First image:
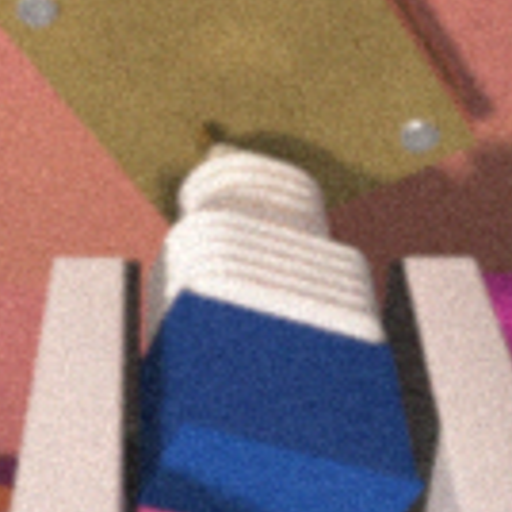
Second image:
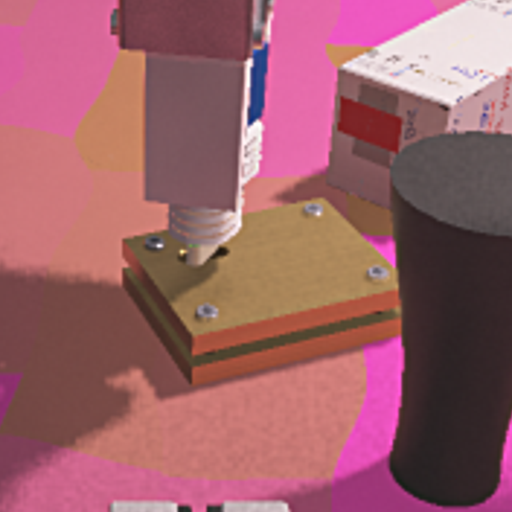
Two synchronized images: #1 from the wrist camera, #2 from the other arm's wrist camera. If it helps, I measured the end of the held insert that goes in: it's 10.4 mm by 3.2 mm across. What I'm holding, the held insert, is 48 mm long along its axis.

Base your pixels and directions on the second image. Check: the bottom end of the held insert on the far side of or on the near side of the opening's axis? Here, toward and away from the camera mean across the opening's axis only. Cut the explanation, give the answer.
near side

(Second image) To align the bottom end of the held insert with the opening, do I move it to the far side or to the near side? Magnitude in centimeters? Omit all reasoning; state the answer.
far side, 0.2 cm

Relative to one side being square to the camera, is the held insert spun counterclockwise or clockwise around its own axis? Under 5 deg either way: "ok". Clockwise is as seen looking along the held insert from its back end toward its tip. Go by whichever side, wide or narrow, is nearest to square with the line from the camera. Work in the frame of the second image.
clockwise

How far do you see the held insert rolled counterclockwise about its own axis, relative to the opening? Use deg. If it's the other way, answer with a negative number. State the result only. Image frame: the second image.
+36

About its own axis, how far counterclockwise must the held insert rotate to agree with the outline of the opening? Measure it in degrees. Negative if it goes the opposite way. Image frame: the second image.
-36

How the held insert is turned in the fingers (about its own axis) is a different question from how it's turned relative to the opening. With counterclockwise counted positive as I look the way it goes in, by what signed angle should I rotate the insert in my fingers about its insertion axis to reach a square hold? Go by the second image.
21°

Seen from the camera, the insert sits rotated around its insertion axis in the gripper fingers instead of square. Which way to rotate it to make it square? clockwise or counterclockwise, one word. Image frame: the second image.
counterclockwise

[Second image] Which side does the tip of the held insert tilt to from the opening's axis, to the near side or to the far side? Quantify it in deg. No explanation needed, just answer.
far side, 1 deg

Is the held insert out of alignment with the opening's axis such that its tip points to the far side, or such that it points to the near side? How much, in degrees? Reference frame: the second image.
far side, 1 deg
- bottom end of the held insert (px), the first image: (246, 162)
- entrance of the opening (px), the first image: (228, 157)
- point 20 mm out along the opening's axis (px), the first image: (233, 274)
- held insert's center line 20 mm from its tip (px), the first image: (257, 279)
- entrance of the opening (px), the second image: (203, 253)
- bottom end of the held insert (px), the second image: (202, 255)
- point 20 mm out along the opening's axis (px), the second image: (206, 175)
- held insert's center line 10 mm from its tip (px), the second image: (204, 217)
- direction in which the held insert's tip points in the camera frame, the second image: [0.01, 0.82, 0.57]
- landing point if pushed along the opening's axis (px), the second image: (202, 259)
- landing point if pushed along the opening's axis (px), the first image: (246, 156)

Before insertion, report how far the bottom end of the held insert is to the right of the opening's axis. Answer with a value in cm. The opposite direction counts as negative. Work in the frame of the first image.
+0.2

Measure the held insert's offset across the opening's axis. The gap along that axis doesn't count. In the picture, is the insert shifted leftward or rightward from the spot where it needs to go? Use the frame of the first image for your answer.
It's shifted rightward.
